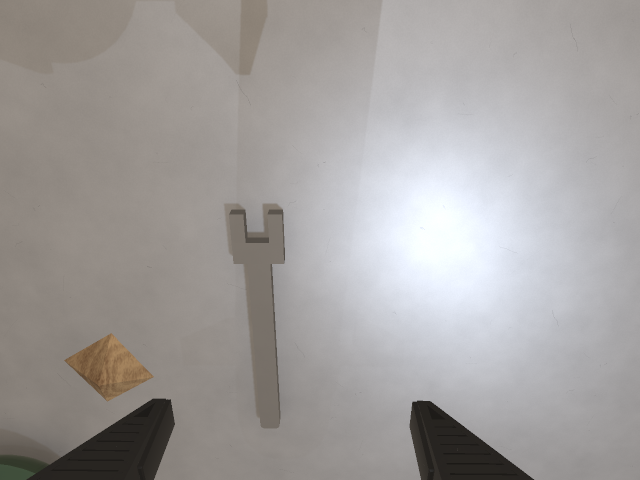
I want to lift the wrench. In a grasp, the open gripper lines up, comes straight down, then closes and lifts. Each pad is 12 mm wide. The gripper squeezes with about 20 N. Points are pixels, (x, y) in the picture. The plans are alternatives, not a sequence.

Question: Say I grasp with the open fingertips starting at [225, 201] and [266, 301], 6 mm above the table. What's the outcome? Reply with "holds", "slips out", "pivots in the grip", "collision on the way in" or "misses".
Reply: collision on the way in

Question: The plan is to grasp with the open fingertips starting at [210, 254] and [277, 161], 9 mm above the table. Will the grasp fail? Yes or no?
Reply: Yes

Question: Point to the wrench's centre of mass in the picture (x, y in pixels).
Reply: [263, 320]

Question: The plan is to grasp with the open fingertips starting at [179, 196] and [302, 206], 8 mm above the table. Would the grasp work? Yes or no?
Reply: No

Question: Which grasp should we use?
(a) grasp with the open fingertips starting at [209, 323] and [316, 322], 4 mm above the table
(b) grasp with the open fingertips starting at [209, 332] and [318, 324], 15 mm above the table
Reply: (a)

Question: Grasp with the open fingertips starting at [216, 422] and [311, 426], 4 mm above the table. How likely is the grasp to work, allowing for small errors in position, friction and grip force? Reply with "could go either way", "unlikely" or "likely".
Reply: could go either way
